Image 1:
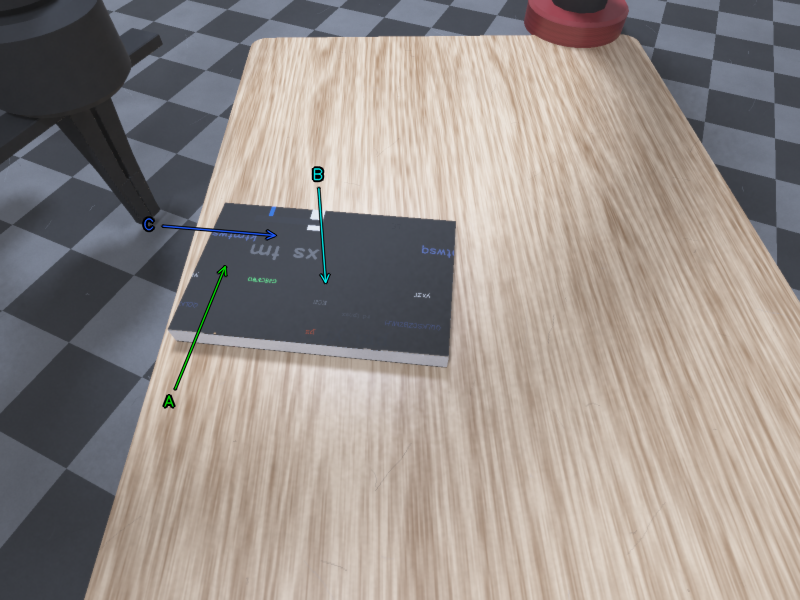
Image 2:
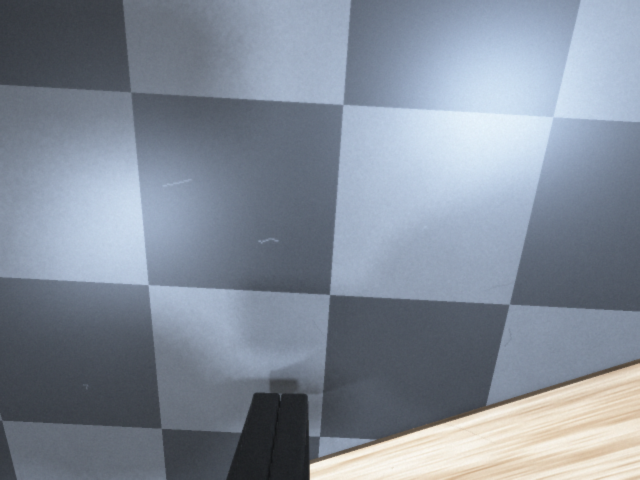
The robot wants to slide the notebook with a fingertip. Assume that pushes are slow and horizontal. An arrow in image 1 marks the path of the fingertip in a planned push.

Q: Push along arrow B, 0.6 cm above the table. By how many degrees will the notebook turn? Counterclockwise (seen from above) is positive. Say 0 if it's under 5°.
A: 0

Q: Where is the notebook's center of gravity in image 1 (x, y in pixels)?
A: [325, 277]
